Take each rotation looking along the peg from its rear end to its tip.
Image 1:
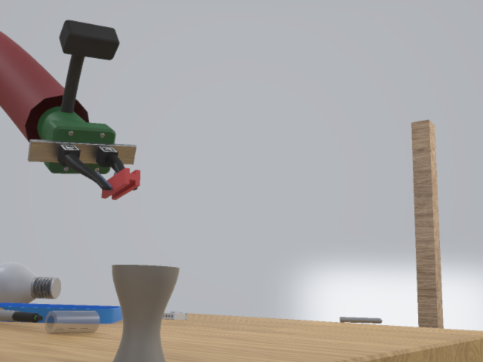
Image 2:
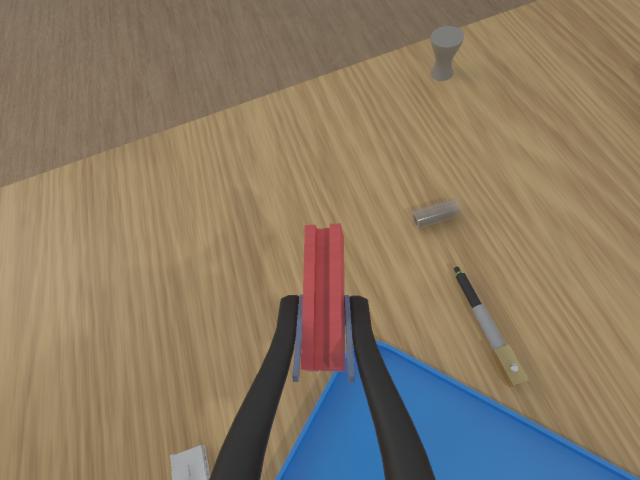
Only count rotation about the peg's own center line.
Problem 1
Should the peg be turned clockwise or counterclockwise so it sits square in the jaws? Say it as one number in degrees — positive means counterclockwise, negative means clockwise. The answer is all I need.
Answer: -8
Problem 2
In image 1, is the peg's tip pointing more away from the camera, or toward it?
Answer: toward
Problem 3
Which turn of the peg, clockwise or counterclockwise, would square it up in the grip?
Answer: clockwise
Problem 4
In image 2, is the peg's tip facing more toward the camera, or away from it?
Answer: away
